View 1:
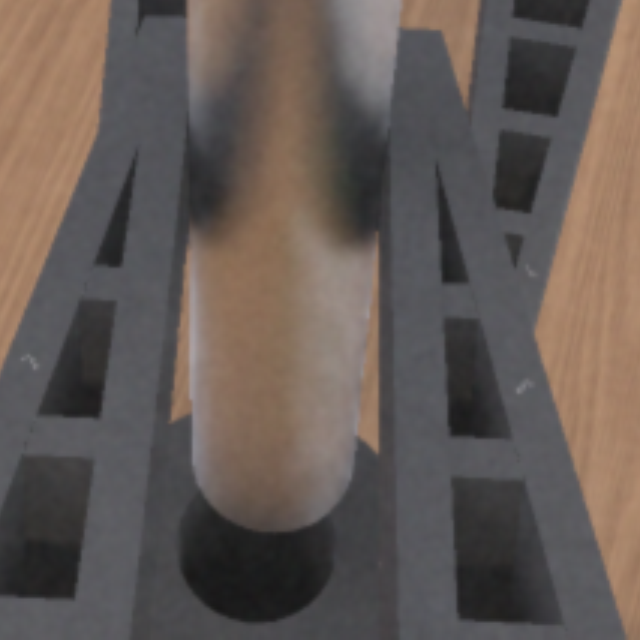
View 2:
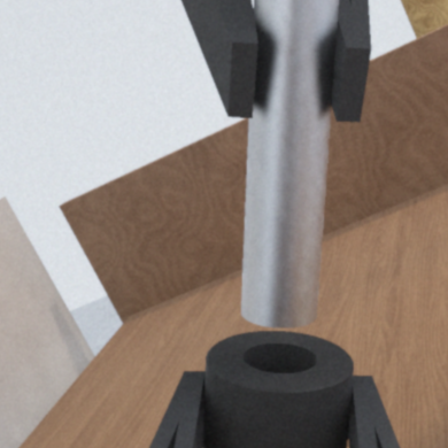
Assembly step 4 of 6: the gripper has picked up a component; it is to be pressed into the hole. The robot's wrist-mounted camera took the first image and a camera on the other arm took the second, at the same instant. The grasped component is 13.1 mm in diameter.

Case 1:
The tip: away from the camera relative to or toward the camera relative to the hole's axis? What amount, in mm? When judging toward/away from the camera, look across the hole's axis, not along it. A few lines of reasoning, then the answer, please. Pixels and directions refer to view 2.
View 2: tip at (279,313), hole at (280,357)
View 1: tip at (273,454), hole at (256,544)
Let g be the gap along the axis, d the offset away from view 2's camera, and s the offset to the right in view 2
s ≈ -0.6 mm
In view 2 it looks 7.5 mm out along the axis: 0.92 g + 0.4 d = 7.5
In view 1 it looks 6.9 mm out along the axis: 0.4 g - 0.9 d + 0.13 s = 6.9
Solving: g = 9.7 mm, d = -3.5 mm
Answer: Toward, 3.5 mm
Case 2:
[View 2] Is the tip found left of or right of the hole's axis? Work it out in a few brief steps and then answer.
Tip at (279,313), hole at (280,357)
Gap along the axis ≈ 9.7 mm
Pushed straight in, it lands at (276,365)
Its miss has a component of 3.4 px left
Scale that way ≈ 5.64 px/mm
Offset = 3.4 / 5.64 = 0.6 mm
Answer: Left
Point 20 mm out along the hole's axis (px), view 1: (260,433)
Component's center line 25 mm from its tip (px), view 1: (280,299)
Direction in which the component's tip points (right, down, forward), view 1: [-0.02, 0.67, 0.74]
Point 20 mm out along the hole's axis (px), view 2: (286,251)
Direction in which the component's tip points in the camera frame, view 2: [-0.06, 0.95, 0.31]
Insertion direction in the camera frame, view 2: [-0.06, 0.95, 0.31]
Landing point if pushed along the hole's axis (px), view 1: (270,507)
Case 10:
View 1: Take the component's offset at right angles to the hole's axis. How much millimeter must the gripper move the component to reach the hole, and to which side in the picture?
1.1 mm to the left
